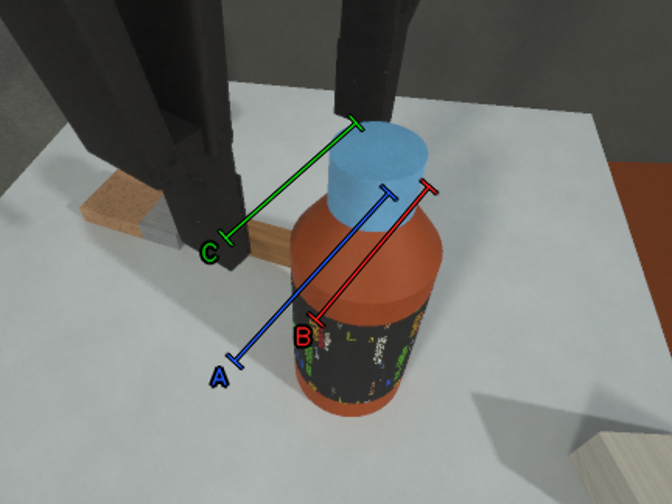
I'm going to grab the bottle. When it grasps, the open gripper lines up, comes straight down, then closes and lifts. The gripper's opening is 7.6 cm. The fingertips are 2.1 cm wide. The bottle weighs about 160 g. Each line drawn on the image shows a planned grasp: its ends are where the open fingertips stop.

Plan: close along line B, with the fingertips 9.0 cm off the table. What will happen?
It's held firmly, and lifts cleanly.
